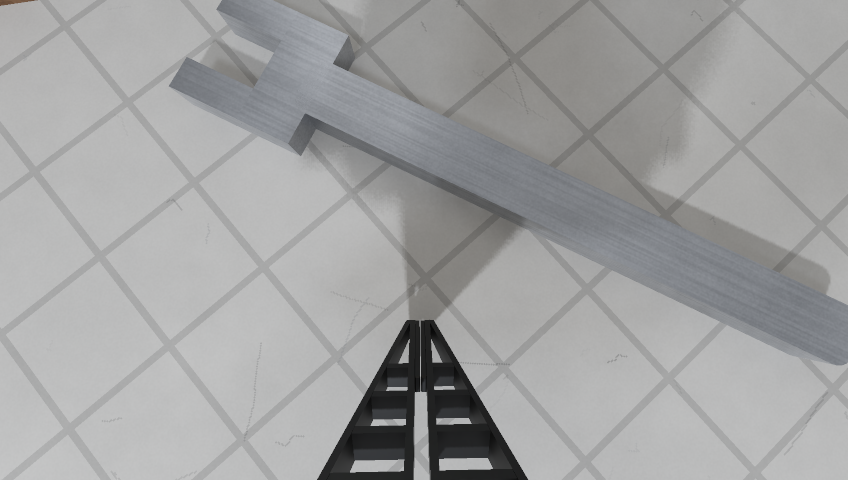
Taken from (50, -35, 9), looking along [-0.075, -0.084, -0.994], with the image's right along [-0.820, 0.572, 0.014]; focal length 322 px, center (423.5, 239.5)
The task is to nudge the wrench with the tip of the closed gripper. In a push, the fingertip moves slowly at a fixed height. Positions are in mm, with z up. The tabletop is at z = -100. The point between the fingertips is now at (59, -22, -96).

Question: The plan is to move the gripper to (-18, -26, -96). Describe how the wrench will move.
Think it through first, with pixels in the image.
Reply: The push goes from (420, 326) to (600, 182).
In the image, it goes mostly right.
The center of mass is at (481, 172).
The push's line passes below the center of mass.
Pushing right, below the center of mass, turns it counterclockwise.
Answer: It slides, and turns counterclockwise by about 15° (seen from above).
